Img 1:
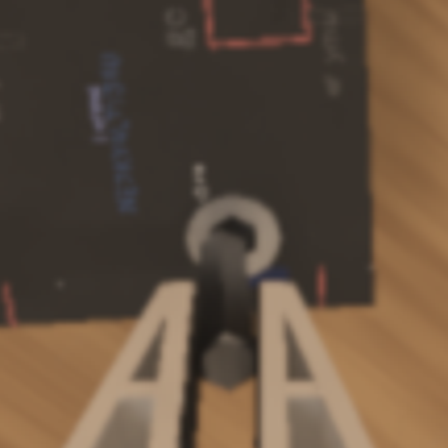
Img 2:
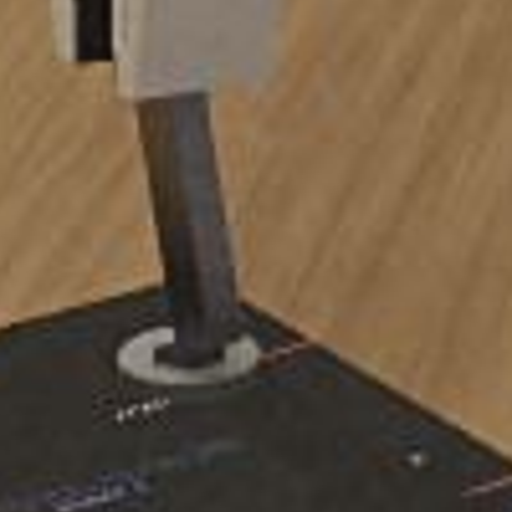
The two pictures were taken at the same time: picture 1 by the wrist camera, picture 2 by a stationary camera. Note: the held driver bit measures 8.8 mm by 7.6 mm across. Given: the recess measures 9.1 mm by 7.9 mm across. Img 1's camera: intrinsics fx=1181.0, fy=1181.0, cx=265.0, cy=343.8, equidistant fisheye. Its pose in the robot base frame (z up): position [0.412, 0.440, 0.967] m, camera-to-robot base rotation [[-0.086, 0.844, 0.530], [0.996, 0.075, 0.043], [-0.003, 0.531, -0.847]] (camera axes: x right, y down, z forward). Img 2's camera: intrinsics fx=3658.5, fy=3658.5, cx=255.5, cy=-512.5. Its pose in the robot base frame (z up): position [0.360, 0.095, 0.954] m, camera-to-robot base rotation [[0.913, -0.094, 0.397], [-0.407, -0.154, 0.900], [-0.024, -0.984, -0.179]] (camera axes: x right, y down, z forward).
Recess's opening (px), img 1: (233, 238)
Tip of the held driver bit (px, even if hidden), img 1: (222, 253)
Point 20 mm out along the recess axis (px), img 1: (229, 298)
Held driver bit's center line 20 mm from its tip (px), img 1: (225, 300)
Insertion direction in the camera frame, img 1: [0.00, -0.53, 0.85]
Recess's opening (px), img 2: (189, 354)
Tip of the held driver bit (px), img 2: (210, 339)
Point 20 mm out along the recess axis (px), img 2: (184, 179)
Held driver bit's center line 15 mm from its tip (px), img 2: (189, 210)
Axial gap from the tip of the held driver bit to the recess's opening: 1.9 mm
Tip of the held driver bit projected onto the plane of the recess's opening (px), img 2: (211, 356)
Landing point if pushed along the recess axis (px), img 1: (223, 248)
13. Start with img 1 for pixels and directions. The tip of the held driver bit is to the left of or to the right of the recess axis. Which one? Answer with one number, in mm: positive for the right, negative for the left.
-1.6
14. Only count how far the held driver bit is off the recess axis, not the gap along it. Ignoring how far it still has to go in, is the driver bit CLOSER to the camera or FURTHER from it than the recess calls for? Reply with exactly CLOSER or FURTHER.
FURTHER
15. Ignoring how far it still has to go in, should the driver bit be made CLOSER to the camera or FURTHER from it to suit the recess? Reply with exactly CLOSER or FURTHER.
CLOSER
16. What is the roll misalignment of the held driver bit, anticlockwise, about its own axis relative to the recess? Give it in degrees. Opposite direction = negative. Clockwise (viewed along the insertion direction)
0.4
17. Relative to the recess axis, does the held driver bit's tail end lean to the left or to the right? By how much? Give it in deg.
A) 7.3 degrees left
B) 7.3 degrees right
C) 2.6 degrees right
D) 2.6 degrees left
C
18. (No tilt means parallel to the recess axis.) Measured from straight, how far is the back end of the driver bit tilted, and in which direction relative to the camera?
6.8°, toward the camera
